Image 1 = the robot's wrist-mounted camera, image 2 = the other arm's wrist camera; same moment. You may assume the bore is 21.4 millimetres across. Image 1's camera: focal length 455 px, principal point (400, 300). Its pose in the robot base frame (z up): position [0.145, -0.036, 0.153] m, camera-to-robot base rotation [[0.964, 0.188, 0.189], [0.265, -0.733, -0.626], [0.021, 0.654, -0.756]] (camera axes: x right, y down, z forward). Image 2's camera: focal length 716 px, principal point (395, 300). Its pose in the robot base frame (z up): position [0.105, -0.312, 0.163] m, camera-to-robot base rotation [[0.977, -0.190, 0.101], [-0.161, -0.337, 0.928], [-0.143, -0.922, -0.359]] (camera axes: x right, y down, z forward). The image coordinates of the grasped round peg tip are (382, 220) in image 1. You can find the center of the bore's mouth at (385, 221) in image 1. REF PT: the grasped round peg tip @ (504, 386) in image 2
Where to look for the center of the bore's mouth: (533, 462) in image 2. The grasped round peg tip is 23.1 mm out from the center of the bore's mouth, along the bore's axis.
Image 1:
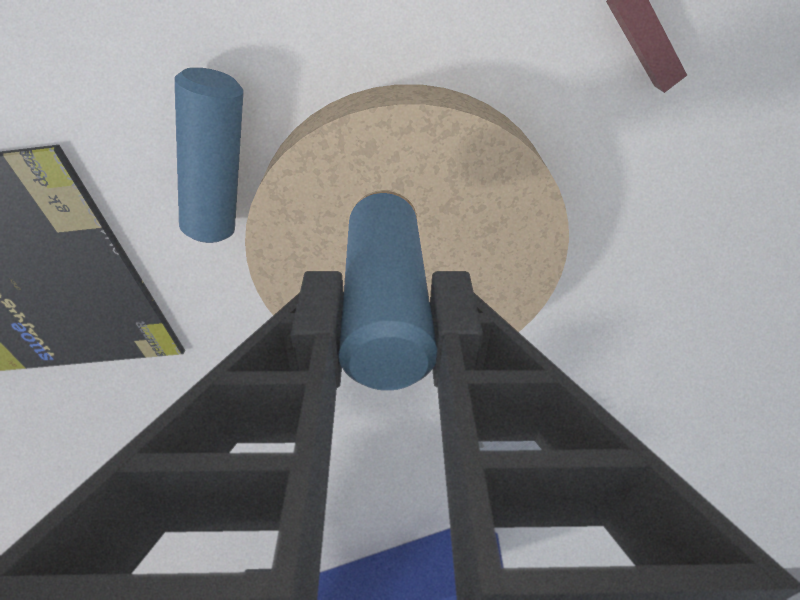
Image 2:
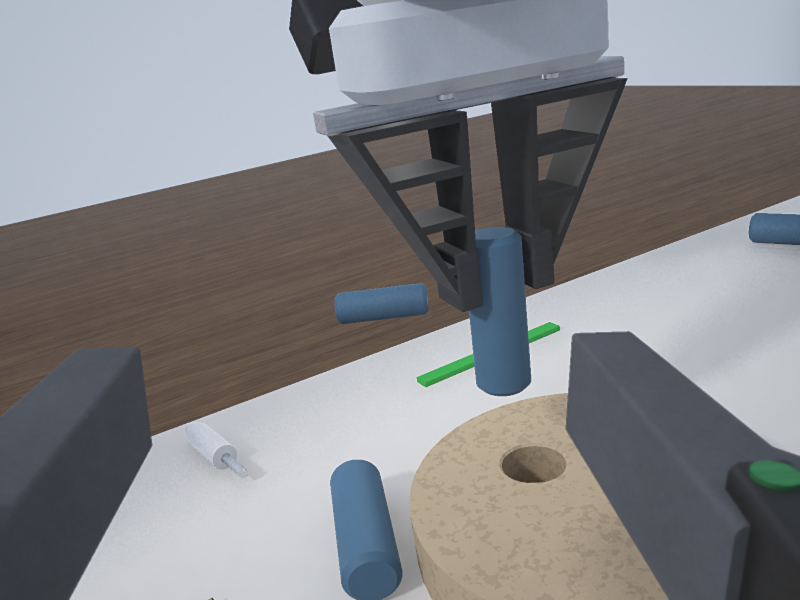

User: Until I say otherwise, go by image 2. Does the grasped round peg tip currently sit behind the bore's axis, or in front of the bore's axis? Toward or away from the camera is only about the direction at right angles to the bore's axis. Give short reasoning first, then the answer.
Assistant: Image 2: tip at (504, 386), bore at (533, 462)
Image 1: tip at (382, 220), bore at (385, 221)
Let g be the gap along the axis, d the offset away from image 2's camera, and s the offset to the right in image 2
s ≈ -7.5 mm
In image 2 it looks 25.6 mm out along the axis: 0.82 g + 0.57 d + 0.01 s = 25.6
In image 1 it looks -0.1 mm out along the axis: 0.52 g - 0.75 d + 0.42 s = -0.1
Solving: g = 23.0 mm, d = 11.9 mm
Answer: behind
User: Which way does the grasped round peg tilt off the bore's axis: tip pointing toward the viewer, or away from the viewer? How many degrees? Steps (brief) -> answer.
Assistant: Tip at (504, 386)
50 mm back along its center line: (492, 245)
If it were straight, that would be at (490, 247)
The difference has a component of 1.7 px away from the viewer
At about 0.97 px/mm, that's 1.7 / 0.97 = 1.8 mm
Its tail end leans asin(1.8 / 50) = 2° that way, so its tip points toward the viewer
Answer: toward, 2°
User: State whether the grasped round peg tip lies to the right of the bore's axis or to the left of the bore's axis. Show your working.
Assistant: Tip at (504, 386), bore at (533, 462)
Gap along the axis ≈ 23.1 mm
Pushed straight in, it lands at (509, 443)
Its miss has a component of 22.0 px to the left
Scale that way ≈ 2.94 px/mm
Offset = 22.0 / 2.94 = 7.5 mm
Answer: left
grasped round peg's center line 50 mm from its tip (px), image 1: (388, 349)
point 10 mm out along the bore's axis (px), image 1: (385, 237)
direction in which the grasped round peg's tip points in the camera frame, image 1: [-0.05, -0.63, 0.77]
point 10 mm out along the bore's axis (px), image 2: (531, 436)
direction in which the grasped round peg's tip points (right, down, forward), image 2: [0.13, 0.94, 0.33]
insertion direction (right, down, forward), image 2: [0.14, 0.92, 0.36]
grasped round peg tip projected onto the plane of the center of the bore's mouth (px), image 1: (383, 182)
